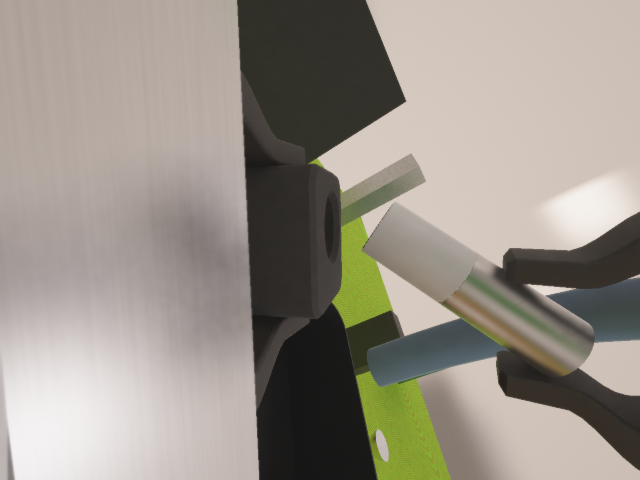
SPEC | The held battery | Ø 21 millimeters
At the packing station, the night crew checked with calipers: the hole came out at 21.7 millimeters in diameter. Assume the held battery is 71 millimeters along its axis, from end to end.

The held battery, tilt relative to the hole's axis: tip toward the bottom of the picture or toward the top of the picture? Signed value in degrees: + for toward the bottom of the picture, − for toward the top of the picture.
-34

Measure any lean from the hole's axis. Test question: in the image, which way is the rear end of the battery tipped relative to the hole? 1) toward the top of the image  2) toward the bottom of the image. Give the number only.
2
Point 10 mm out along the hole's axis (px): (361, 227)

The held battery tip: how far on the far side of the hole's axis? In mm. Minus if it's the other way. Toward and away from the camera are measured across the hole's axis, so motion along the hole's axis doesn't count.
4.5

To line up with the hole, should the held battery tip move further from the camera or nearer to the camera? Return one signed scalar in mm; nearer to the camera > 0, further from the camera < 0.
4.5
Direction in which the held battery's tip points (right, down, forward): [-0.81, -0.56, 0.15]
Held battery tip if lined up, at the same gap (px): (377, 226)
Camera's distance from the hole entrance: 10.6 cm
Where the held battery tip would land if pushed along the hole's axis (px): (335, 226)
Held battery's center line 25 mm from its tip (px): (440, 266)
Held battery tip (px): (377, 225)
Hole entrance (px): (333, 227)

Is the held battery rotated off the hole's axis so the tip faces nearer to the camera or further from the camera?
Nearer

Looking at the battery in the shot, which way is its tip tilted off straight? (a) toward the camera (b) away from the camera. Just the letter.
a
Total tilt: 34°
